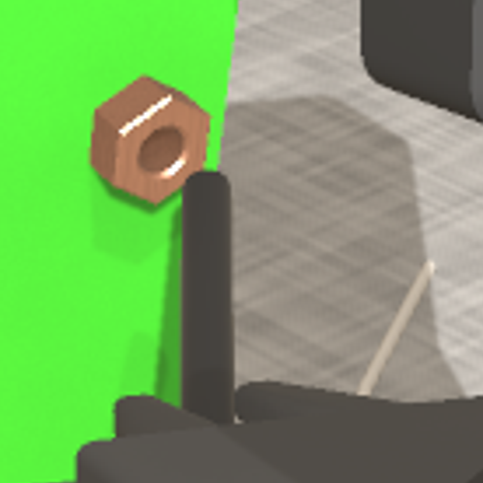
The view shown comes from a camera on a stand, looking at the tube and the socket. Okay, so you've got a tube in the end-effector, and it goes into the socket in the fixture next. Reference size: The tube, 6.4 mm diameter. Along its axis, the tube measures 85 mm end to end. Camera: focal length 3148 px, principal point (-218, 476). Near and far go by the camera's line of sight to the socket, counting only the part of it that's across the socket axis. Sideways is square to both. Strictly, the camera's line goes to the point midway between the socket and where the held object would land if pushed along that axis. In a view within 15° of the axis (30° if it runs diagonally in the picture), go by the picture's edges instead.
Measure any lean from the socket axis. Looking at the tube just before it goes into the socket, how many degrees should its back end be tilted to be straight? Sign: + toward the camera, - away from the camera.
-21°

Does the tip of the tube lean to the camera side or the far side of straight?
It leans to the far side, by 21°.

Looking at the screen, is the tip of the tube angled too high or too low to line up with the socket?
Too high
